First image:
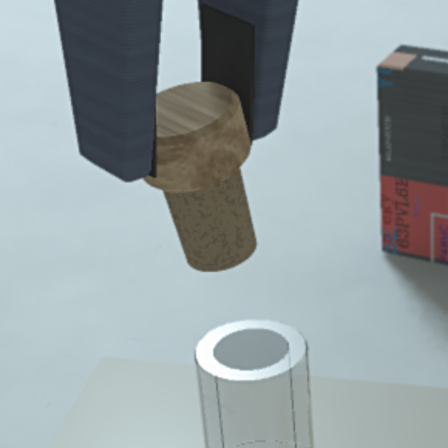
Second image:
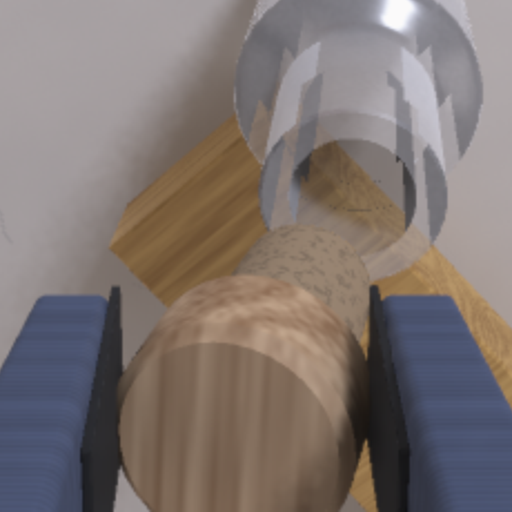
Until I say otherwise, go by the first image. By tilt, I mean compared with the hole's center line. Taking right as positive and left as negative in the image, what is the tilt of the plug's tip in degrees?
9°

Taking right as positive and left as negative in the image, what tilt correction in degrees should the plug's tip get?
-9°

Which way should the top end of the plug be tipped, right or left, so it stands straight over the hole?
It should be tipped right.

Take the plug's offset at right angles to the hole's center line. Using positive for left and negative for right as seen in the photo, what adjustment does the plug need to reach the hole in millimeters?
-3.4 mm

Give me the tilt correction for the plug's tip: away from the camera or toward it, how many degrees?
Toward the camera, 3°

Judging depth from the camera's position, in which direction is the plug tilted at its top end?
Toward the camera's position

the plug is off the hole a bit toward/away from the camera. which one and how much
toward, 1.8 mm

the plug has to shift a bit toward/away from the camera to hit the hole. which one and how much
away, 1.8 mm

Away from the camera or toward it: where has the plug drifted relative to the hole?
Toward it
